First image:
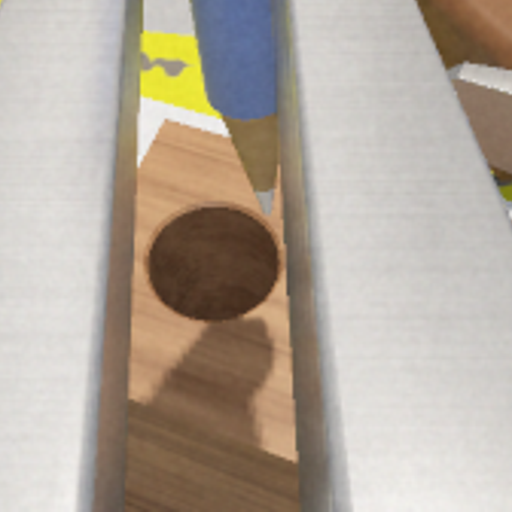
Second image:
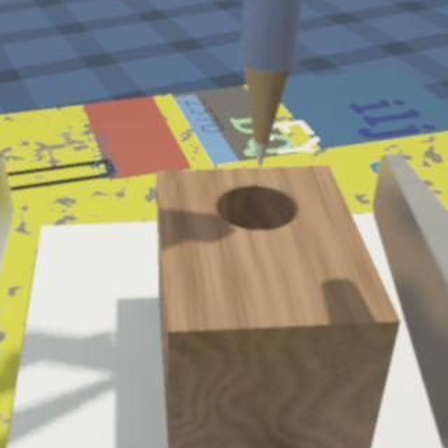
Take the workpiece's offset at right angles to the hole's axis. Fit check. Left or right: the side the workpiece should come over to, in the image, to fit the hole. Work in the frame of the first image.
Left
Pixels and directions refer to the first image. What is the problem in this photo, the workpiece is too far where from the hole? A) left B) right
B
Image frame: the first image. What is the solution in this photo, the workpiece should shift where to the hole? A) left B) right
A
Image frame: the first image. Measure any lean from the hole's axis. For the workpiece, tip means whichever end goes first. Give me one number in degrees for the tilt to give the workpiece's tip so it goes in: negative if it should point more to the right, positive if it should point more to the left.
+4°
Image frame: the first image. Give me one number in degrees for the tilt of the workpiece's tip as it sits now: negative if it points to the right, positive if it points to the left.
-4°
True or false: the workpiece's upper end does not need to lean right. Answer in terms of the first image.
false
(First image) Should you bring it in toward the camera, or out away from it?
Out away from it
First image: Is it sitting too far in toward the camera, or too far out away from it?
Too far in toward the camera
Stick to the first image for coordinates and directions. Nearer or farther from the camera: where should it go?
farther
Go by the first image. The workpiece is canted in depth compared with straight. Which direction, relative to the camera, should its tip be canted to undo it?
Away from the camera
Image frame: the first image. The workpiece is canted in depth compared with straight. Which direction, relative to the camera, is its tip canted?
Toward the camera
